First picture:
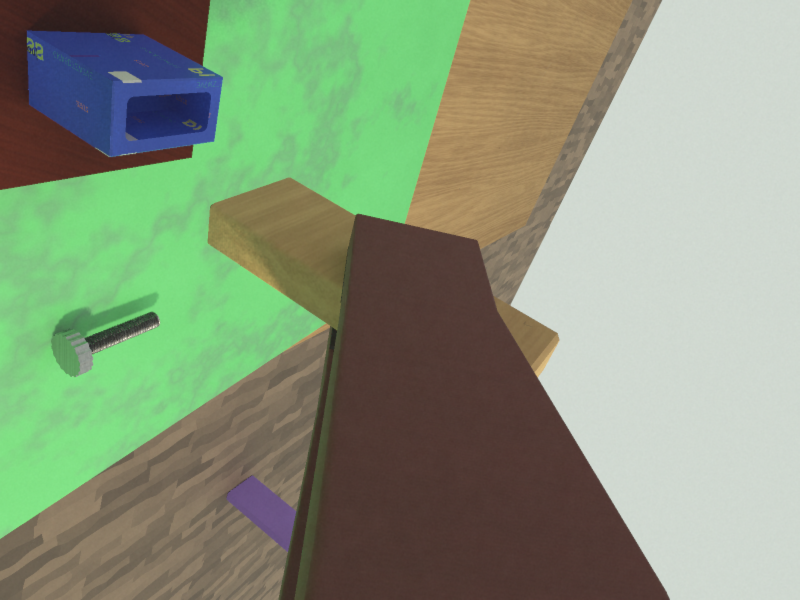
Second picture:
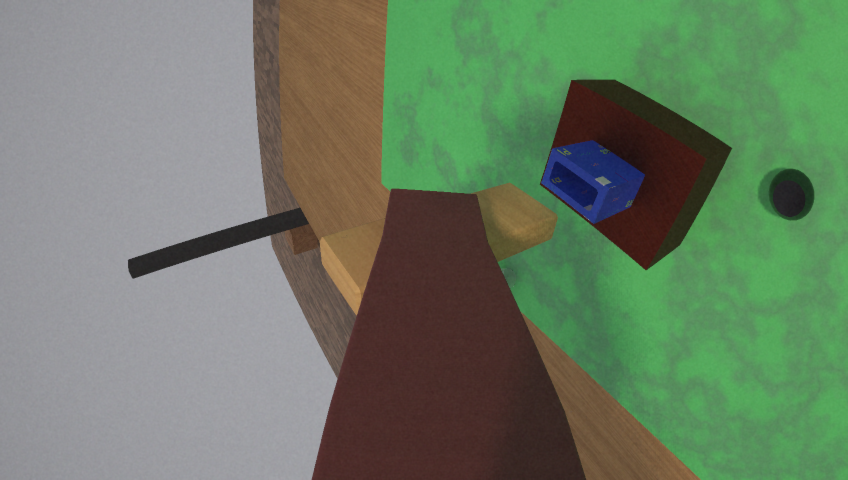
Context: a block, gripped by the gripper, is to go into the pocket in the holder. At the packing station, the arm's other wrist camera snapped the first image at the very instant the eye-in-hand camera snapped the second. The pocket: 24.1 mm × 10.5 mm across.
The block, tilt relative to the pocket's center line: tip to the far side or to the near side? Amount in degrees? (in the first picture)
0°
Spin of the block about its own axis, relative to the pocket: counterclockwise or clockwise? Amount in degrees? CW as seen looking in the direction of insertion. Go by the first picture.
5° counterclockwise
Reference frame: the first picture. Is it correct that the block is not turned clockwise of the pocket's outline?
Yes
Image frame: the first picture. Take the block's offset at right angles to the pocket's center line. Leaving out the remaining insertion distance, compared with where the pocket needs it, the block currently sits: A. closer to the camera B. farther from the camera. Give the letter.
A
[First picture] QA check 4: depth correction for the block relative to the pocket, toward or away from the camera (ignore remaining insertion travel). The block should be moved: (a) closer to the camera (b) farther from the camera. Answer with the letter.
b
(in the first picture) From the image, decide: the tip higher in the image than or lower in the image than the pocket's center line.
Lower
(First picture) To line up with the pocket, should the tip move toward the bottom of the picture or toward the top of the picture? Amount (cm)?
0.86 cm up
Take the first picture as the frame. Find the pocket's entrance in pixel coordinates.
[170, 115]
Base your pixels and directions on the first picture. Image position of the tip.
[248, 207]
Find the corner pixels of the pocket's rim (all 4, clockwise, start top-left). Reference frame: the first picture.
[127, 96], [211, 91], [206, 131], [124, 141]
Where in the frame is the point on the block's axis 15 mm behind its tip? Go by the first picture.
[301, 240]
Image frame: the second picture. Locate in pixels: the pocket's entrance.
[572, 185]
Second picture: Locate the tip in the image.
[531, 209]
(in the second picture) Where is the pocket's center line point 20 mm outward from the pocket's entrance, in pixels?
[540, 195]
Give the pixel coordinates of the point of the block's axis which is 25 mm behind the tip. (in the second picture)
[473, 229]
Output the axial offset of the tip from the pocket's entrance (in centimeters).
3.62
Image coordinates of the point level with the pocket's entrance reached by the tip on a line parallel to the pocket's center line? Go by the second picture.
[592, 188]
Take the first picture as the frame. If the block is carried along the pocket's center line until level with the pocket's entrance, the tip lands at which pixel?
[136, 137]
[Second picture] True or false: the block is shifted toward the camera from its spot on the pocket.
True
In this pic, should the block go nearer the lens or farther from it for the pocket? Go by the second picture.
Farther
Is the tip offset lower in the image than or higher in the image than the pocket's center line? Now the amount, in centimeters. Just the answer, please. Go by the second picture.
0.35 cm lower
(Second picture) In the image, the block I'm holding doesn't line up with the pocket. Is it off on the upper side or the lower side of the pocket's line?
lower
